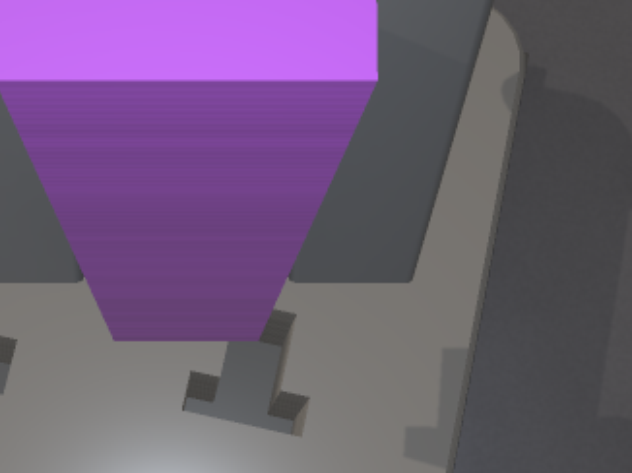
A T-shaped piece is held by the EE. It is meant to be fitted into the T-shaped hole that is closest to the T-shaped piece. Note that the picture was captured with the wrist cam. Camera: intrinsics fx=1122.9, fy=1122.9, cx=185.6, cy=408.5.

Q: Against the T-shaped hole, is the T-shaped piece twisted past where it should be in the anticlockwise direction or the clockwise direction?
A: anticlockwise

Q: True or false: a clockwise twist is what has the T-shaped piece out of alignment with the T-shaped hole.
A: False

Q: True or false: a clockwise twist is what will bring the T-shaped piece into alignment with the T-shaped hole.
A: True

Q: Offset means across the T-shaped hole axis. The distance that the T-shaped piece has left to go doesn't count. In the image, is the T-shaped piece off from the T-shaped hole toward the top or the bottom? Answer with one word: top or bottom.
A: top

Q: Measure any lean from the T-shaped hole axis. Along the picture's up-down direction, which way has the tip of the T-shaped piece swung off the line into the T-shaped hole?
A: Upward

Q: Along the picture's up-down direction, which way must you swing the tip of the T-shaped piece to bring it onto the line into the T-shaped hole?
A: Downward

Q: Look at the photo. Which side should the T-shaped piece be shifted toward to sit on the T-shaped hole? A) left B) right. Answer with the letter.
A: B
